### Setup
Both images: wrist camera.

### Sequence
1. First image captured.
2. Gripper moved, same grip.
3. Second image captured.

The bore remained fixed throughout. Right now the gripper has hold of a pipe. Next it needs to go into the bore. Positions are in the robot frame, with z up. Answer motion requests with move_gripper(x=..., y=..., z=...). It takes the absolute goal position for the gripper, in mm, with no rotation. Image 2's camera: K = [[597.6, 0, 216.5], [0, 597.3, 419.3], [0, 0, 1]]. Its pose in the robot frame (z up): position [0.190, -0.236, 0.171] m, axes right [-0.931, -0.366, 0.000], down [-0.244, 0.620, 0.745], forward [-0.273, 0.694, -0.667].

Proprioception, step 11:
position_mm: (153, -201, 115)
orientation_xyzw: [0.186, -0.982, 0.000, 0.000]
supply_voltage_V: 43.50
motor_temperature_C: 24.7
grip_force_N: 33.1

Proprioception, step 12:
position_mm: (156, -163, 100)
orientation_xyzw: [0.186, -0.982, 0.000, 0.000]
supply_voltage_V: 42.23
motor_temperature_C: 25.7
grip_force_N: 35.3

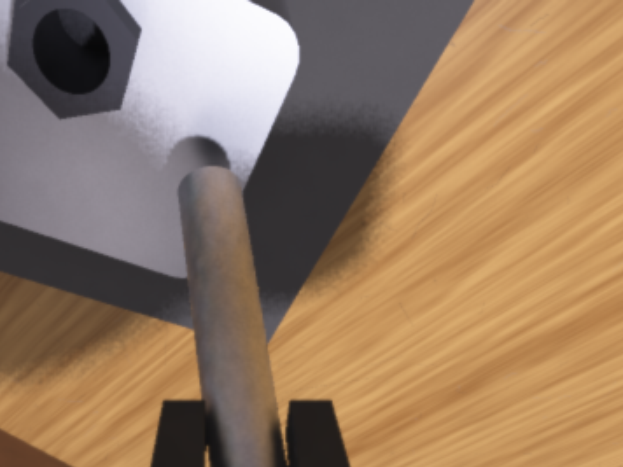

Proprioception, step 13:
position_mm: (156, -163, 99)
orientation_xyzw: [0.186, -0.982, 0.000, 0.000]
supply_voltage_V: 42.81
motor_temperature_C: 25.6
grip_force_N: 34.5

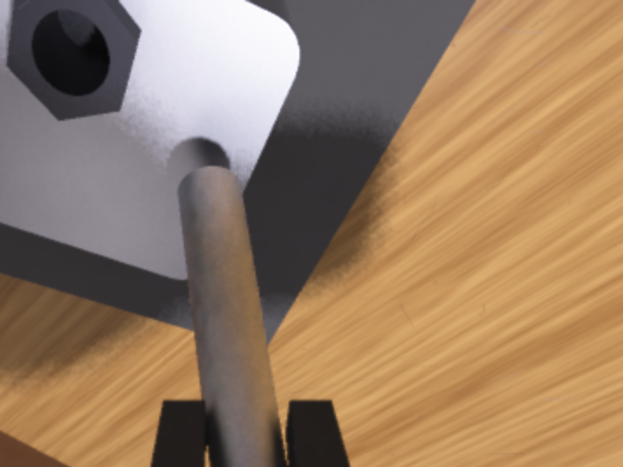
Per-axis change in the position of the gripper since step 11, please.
(3, 38, -16)
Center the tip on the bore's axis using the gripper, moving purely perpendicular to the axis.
move_gripper(x=189, y=-177, z=99)
